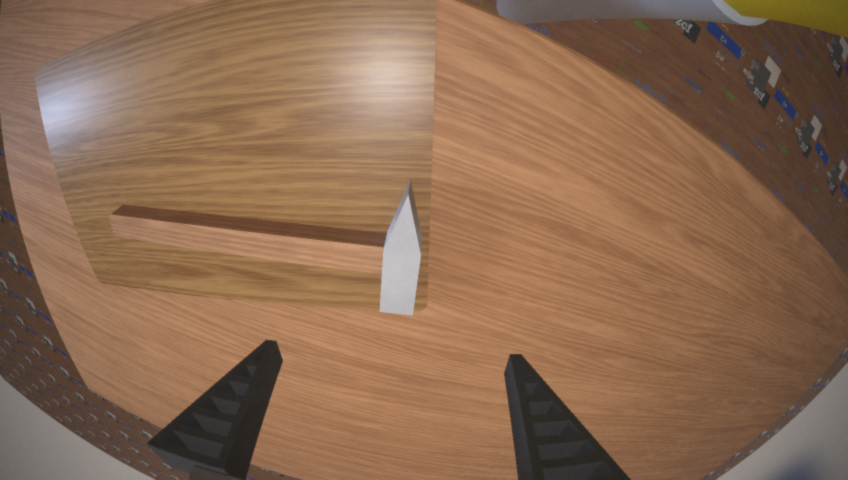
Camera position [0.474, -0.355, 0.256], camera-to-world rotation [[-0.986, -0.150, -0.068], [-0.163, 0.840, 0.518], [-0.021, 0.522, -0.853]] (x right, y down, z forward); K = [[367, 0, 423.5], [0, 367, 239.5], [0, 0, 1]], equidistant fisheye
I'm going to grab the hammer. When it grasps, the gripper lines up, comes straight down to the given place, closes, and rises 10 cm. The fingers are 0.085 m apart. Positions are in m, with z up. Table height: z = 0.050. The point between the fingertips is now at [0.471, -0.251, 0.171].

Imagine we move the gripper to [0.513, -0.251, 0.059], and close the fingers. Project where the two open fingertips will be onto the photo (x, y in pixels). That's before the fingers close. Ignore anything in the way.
[276, 205] and [409, 209]

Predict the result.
A finger hits the hammer on the way in.

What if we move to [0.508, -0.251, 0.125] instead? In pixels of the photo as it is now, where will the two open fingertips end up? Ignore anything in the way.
[239, 266] and [412, 276]

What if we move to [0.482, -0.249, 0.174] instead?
[251, 353] and [477, 371]

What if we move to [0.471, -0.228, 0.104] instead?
[321, 287] and [475, 295]

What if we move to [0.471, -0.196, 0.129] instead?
[312, 357] and [465, 367]
